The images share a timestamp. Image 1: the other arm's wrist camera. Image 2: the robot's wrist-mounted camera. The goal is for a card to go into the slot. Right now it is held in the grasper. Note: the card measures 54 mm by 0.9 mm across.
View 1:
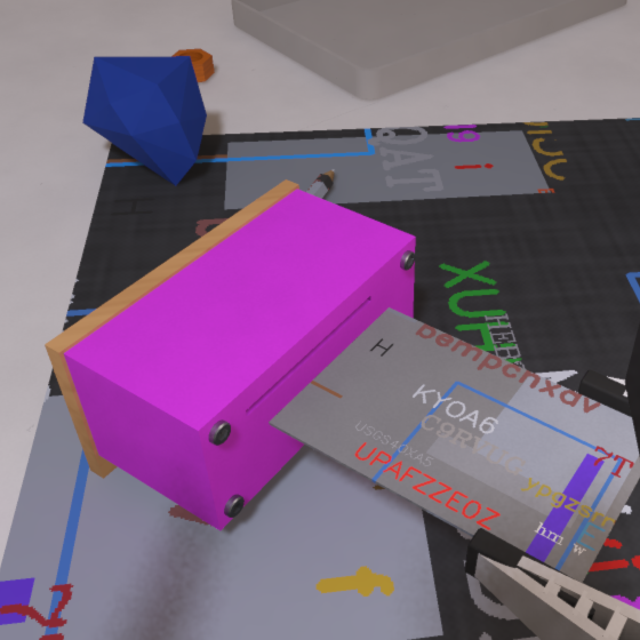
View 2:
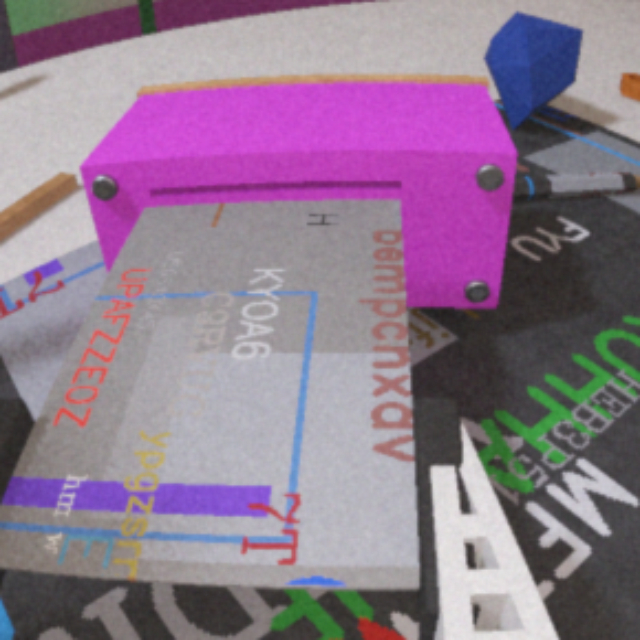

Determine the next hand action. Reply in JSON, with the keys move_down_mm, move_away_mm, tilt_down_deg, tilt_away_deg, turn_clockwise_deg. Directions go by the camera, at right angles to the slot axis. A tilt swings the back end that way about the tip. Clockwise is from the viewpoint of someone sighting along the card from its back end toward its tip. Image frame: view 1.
{"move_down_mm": -0.1, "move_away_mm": -0.4, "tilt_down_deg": 0, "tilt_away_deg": 0, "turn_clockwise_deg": 0}
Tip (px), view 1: [333, 361]
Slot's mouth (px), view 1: [313, 351]
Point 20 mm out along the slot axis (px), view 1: [372, 380]
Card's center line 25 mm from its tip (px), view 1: [408, 399]
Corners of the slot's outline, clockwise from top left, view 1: [246, 410], [370, 295], [370, 301], [247, 416]
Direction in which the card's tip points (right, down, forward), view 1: [-0.85, -0.38, 0.37]
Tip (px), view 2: [268, 202]
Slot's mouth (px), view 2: [271, 187]
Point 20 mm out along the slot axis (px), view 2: [258, 234]
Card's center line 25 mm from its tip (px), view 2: [250, 270]
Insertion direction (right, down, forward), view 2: [0.00, -0.71, 0.71]
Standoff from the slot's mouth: 7 mm
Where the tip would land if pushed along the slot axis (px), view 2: [273, 188]
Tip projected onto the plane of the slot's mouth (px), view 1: [314, 352]
